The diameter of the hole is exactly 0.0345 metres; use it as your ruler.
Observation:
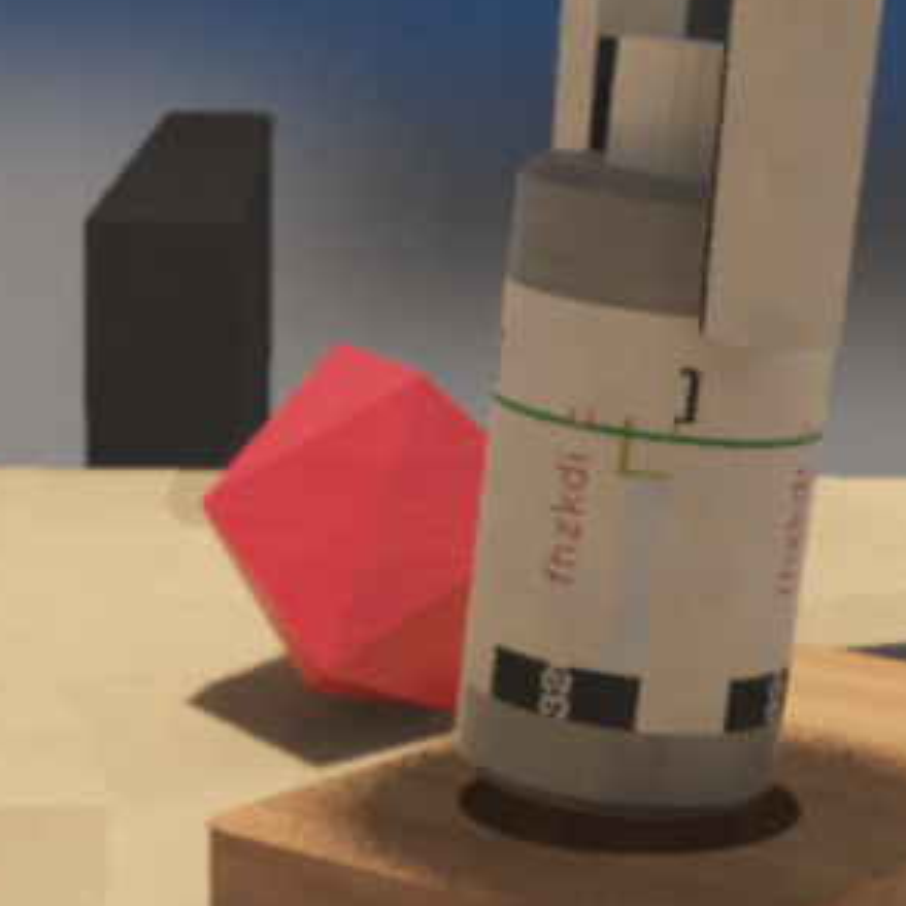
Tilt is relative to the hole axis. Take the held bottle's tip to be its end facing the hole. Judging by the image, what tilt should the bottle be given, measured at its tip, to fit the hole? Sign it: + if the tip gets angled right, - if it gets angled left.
5°
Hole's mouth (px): [629, 802]
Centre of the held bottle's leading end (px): [611, 775]
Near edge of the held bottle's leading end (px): [610, 816]
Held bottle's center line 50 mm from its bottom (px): [673, 280]
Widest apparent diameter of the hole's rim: 343 px
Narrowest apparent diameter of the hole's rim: 99 px
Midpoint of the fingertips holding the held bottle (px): [680, 319]
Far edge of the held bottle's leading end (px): [613, 739]
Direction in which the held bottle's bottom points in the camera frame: [-0.12, 0.97, 0.19]
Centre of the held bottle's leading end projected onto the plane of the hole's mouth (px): [611, 804]
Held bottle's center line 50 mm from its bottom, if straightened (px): [626, 277]
